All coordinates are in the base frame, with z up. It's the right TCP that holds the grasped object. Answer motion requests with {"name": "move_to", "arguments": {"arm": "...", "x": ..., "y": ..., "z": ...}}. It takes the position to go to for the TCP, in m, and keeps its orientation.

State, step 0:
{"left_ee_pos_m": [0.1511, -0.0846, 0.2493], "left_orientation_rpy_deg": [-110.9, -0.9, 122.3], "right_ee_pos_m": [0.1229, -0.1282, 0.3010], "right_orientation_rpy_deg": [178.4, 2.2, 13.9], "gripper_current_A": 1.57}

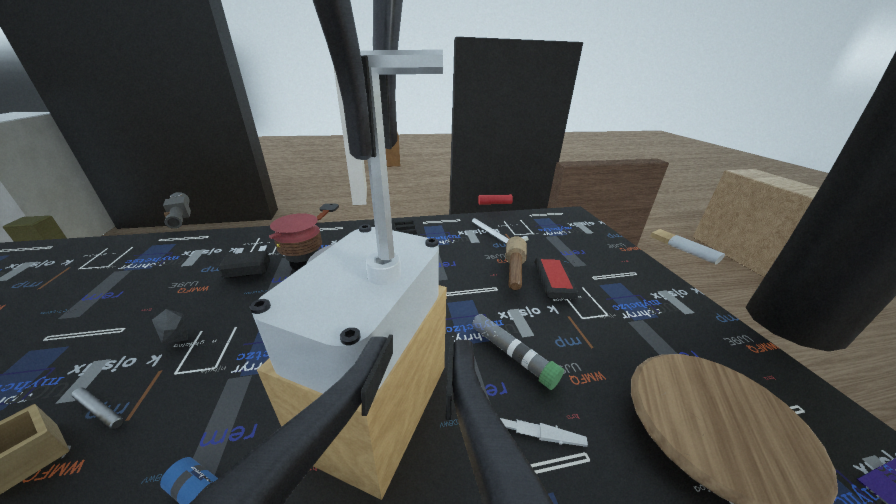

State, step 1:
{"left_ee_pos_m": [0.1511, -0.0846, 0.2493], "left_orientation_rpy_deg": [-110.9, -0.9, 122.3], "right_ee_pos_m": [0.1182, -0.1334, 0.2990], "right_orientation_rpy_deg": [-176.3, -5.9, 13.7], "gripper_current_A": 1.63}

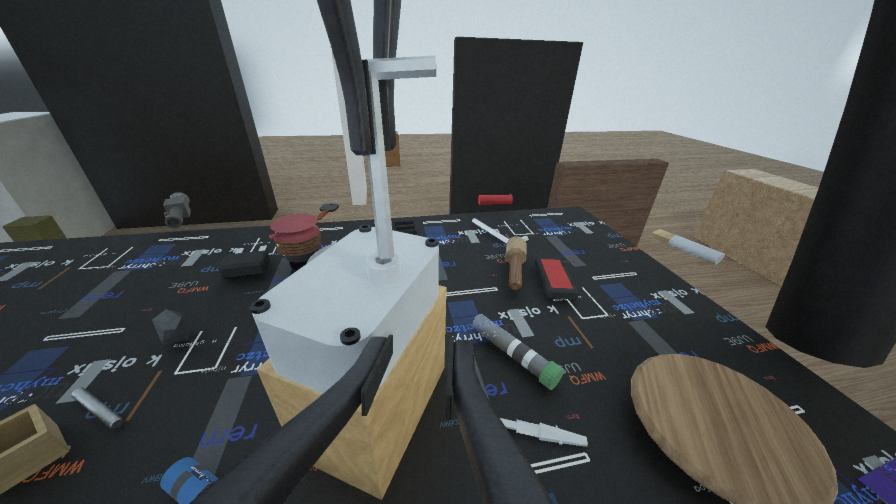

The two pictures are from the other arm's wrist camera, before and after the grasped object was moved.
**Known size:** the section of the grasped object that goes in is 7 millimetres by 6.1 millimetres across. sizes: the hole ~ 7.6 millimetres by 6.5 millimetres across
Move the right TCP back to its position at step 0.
{"name": "move_to", "arguments": {"arm": "right", "x": 0.1229, "y": -0.1282, "z": 0.3010}}
